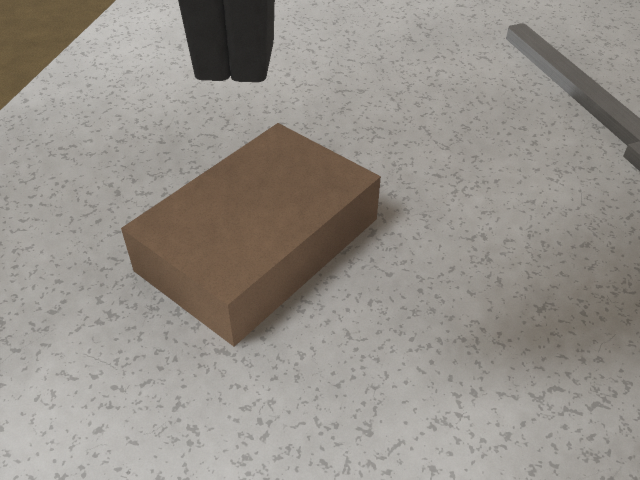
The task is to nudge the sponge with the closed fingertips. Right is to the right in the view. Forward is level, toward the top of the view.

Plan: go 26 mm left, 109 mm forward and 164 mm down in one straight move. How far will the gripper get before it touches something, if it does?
About 161 mm
